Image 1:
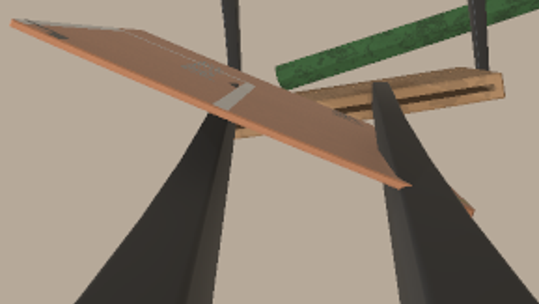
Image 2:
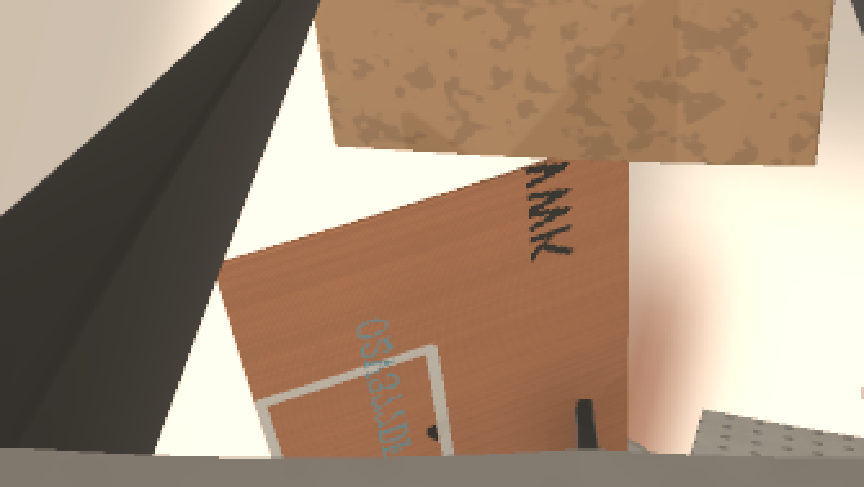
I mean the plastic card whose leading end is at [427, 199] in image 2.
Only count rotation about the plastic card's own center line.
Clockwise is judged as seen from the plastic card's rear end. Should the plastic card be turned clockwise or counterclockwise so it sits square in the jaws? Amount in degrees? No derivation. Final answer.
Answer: counterclockwise, 23 degrees
